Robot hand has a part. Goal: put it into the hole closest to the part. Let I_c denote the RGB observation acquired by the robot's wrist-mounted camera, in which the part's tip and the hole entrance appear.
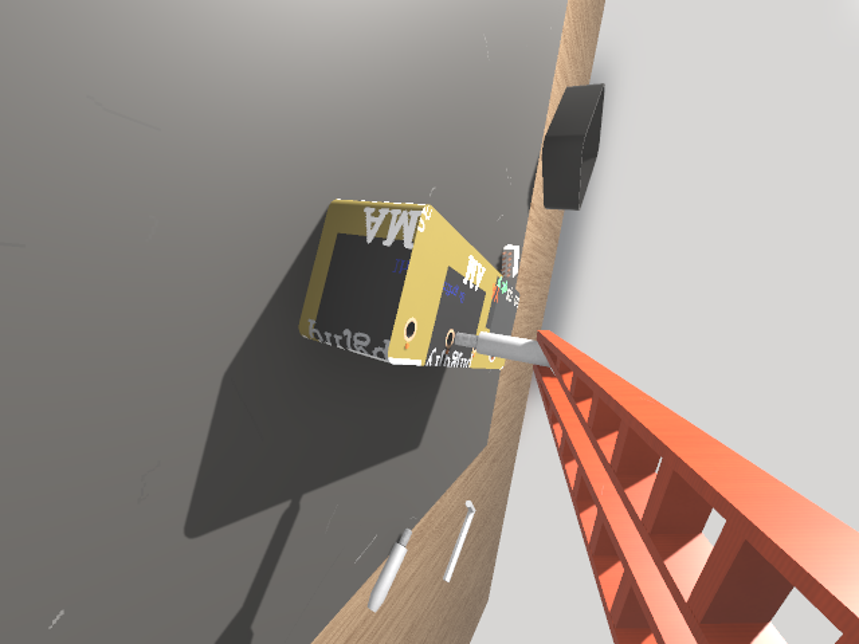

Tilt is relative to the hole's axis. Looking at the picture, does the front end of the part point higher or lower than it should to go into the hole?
lower
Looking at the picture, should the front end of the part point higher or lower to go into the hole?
higher
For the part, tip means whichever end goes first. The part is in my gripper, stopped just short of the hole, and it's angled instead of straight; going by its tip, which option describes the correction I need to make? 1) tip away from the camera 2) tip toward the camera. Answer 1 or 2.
1
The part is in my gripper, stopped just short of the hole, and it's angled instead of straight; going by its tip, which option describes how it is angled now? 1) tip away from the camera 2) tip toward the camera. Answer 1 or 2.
2
